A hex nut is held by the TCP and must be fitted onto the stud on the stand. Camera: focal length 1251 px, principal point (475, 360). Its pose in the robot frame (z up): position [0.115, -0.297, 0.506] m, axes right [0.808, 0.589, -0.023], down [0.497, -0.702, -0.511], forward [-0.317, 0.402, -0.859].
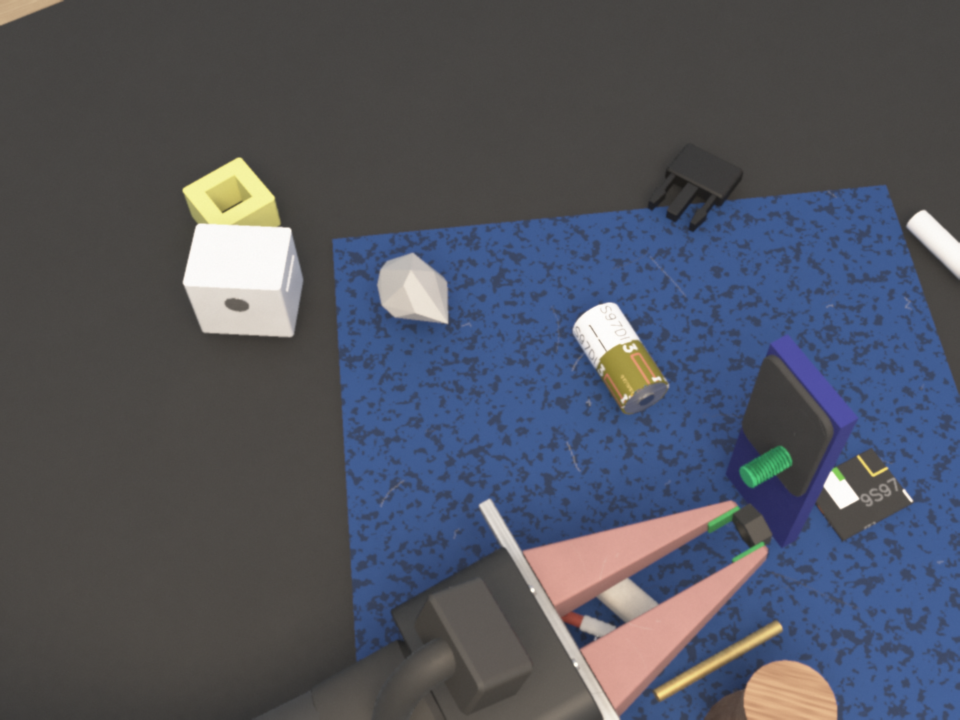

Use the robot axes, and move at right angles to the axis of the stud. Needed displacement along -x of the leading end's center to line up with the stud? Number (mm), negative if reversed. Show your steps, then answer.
Move down in the image ≈ -18.5 mm, along [0.88, -0.39, -0.27]
Move farther from the camera ≈ -8.5 mm, along [-0.25, 0.11, -0.96]
x: -18.5 × 0.88 + -8.5 × -0.25 = -14.2 mm
Answer: 14.2
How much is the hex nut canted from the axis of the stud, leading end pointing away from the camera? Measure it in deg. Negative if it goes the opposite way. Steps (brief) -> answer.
If it were straight, the hex nut would be seen about 68° from end-on
It's seen about 76° from end-on
Its rear end leans 76 - 68 = 8° farther from the camera, so its leading end points closer to the camera
Answer: -8
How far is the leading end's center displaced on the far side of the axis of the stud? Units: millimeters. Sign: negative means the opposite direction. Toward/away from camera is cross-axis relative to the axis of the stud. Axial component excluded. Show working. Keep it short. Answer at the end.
Leading end at (760, 522), stud at (746, 477)
Gap along the axis ≈ 1.6 mm
Pushed straight on, it lands at (763, 520)
Its miss has a component of 7.8 px farther from the camera
Scale that way ≈ 0.91 px/mm
Offset = 7.8 / 0.91 = 8.6 mm
Answer: 8.6
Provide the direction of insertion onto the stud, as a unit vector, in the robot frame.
[0.40, 0.92, 0.00]
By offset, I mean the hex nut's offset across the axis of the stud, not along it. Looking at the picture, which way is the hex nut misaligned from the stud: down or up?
Down
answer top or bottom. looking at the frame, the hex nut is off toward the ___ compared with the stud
bottom
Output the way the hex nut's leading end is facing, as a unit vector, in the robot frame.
[0.43, 0.89, 0.13]
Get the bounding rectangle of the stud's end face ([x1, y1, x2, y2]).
[739, 467, 753, 487]
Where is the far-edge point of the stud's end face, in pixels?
(742, 480)
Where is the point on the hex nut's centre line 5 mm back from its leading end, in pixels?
(750, 528)
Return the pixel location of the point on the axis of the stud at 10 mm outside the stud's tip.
(726, 489)
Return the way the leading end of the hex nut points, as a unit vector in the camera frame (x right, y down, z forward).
[0.87, -0.48, 0.11]
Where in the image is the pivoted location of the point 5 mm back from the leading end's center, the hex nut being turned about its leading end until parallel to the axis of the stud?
(750, 528)
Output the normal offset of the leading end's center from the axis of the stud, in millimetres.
20.4 mm
